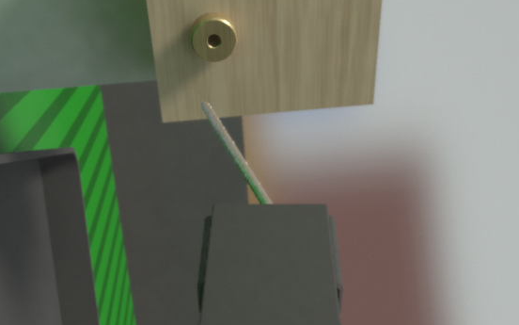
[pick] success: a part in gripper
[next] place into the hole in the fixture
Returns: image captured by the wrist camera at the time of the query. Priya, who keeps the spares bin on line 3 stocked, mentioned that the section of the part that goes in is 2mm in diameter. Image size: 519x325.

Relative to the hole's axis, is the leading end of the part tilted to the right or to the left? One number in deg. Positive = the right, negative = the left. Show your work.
Leading end at [201, 100]
30 mm back along its center line: [245, 169]
If it were straight, that would be at [210, 173]
The difference has a component of 34.4 px to the right
At about 4.98 px/mm, that's 34.4 / 4.98 = 6.9 mm
Its tail end leans asin(6.9 / 30) = 13° that way, so its leading end points to the left
Answer: -13

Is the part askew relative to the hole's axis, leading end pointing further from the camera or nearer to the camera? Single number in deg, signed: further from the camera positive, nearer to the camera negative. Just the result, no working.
-1

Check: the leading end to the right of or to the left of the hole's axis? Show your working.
Leading end at [201, 100], hole at [214, 41]
Gap along the axis ≈ 23.1 mm
Pushed straight in, it lands at [196, 55]
Its miss has a component of 20.2 px to the left
Scale that way ≈ 3.94 px/mm
Offset = 20.2 / 3.94 = 5.1 mm
Answer: Left

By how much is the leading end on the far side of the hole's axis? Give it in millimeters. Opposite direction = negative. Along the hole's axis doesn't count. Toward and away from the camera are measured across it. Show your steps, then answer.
Leading end at [201, 100], hole at [214, 41]
Gap along the axis ≈ 23.1 mm
Pushed straight in, it lands at [196, 55]
Its miss has a component of 11.8 px further from the camera
Scale that way ≈ 3.72 px/mm
Offset = 11.8 / 3.72 = 3.2 mm
Answer: 3.2

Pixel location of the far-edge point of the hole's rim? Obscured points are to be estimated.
[215, 47]

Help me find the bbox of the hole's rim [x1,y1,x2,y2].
[207, 34, 221, 47]

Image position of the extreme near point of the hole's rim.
[213, 34]

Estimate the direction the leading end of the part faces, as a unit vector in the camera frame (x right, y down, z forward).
[-0.36, -0.61, 0.70]

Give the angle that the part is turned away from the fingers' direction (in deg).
21

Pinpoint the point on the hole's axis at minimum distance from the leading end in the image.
[221, 84]

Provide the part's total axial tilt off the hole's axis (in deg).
13
